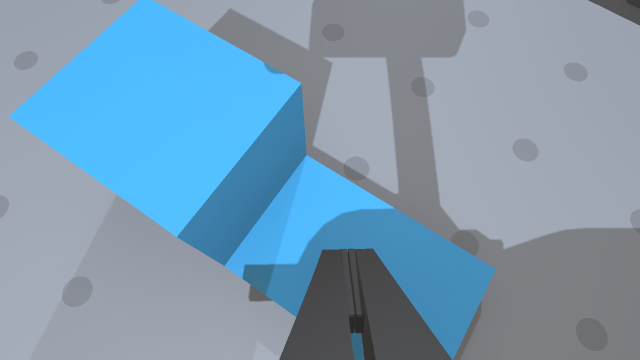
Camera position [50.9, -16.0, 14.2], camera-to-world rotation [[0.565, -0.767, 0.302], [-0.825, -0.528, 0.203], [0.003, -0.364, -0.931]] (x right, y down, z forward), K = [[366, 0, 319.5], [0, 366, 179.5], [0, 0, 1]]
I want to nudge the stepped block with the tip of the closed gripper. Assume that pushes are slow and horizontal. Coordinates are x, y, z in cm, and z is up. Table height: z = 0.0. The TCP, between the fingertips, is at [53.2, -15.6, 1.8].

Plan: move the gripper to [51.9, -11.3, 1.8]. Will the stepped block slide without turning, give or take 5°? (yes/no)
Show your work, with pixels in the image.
The push goes from [347, 256] to [223, 217].
In the image, it goes mostly left.
The center of mass is at [228, 174]. Projected to the push's height, it's at [232, 180].
The push's line passes below the center of mass.
Pushing left, below the center of mass, turns it clockwise.
Answer: no

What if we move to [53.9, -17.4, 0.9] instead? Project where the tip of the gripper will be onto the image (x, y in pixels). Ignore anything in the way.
[398, 274]

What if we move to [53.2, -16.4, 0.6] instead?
[363, 274]
